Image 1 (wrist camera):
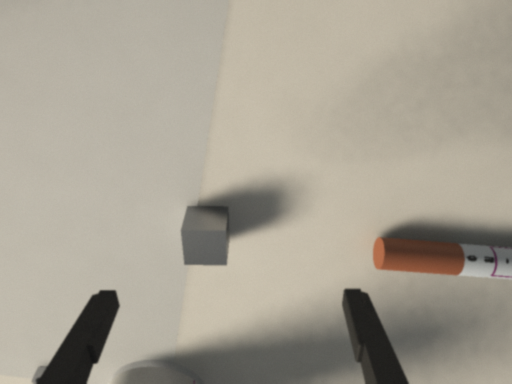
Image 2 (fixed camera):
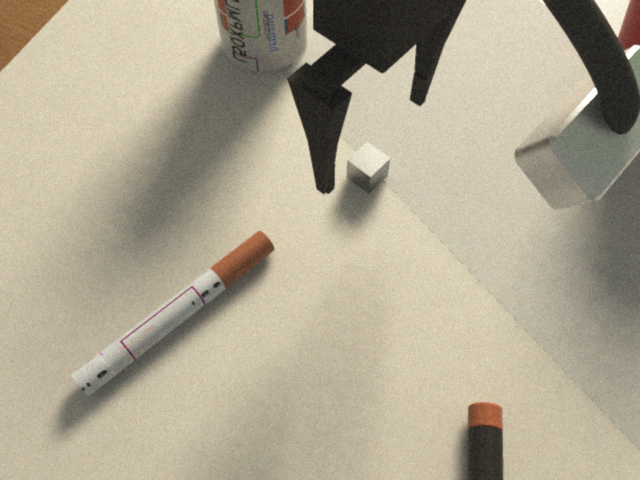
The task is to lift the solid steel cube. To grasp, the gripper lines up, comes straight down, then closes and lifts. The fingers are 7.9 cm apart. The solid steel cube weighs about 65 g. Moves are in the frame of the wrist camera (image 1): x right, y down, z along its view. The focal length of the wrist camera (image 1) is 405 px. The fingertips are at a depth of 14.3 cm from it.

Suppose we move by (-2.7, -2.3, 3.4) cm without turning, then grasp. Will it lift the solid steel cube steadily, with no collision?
No

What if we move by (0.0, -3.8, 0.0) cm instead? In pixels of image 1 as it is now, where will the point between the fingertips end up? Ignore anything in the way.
(230, 190)

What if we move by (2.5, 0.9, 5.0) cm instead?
(290, 288)
